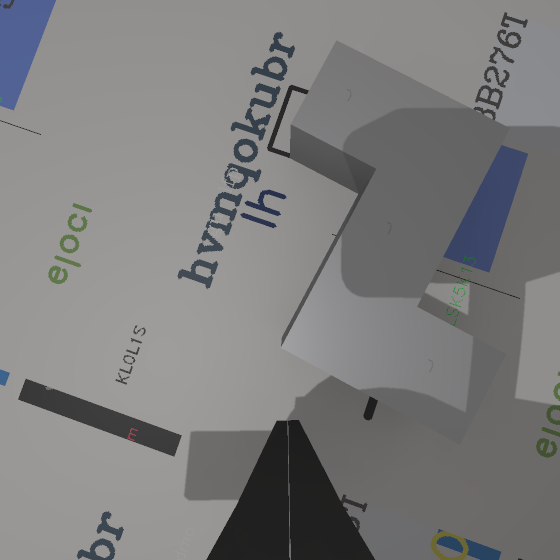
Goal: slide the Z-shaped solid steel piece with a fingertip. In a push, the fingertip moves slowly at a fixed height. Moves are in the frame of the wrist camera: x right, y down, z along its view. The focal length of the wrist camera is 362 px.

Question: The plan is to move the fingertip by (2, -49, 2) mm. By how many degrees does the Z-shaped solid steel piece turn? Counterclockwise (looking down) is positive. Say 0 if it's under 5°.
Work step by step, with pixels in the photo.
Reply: The push goes from (288, 441) to (295, 279).
In the photo, it goes mostly up.
The center of mass is at (384, 243).
The push's line passes left of the center of mass.
Pushing up, left of the center of mass, turns it clockwise.
Answer: -21

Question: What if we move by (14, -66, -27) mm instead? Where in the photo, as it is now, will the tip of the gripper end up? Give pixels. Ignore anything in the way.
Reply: (352, 207)

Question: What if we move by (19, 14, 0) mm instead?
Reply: (349, 487)

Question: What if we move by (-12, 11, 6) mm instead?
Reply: (250, 467)
